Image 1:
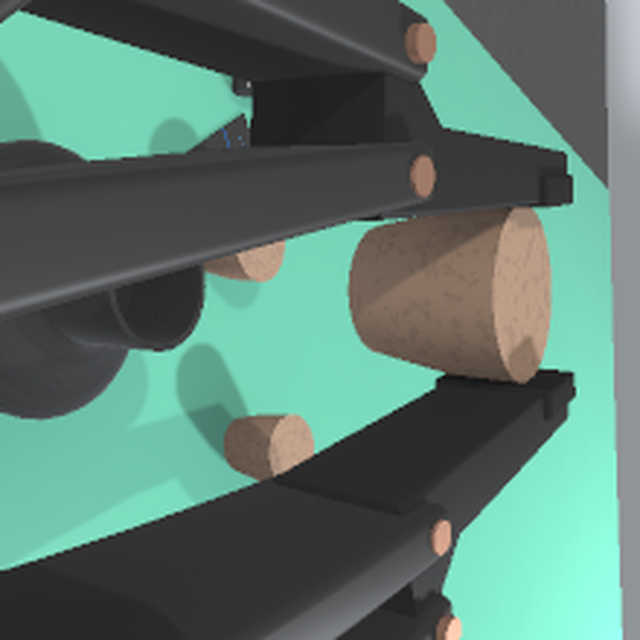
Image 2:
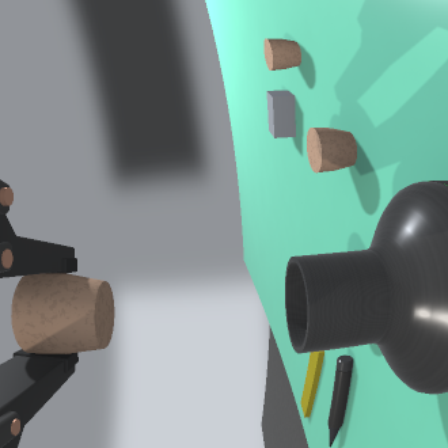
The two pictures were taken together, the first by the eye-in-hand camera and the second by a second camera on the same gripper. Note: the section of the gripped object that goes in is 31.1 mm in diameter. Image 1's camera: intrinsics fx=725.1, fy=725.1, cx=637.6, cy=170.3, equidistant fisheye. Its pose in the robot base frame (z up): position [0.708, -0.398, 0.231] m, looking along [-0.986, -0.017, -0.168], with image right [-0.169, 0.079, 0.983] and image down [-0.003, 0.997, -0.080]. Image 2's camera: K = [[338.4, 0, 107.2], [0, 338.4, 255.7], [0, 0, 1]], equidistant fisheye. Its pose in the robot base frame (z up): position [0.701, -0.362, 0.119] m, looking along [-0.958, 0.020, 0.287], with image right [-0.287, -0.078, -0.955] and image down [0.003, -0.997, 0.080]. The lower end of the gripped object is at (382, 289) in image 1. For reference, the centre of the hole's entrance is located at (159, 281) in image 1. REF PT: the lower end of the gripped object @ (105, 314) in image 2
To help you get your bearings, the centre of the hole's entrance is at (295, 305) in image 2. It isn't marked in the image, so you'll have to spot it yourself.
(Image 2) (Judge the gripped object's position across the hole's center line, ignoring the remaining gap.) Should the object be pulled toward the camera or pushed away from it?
pushed
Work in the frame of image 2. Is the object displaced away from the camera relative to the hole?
No
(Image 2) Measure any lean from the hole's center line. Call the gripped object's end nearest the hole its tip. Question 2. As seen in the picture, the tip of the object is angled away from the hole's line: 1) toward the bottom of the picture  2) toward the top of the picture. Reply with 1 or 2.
1
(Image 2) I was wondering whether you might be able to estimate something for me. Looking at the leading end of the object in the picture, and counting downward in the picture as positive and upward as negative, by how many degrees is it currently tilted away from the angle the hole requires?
+2.8°
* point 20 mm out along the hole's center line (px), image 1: (214, 281)
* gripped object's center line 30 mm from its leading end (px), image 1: (523, 293)
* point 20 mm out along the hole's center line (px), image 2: (242, 309)
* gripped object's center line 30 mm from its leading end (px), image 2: (34, 312)
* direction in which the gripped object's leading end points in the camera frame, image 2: [0.96, -0.03, -0.29]
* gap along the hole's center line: 0.0702 m
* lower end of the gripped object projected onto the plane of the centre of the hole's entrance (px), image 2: (298, 302)
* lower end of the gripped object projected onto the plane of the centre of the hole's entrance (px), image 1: (148, 289)
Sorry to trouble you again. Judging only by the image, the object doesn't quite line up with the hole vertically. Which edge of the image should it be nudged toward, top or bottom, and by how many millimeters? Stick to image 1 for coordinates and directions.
Top, 2.0 mm
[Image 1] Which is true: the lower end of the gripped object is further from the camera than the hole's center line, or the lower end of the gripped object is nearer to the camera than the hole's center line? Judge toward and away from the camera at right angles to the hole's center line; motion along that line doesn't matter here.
nearer
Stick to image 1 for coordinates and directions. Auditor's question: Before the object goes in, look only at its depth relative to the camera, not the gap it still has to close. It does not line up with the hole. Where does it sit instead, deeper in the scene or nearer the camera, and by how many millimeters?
Nearer the camera, 4.1 mm
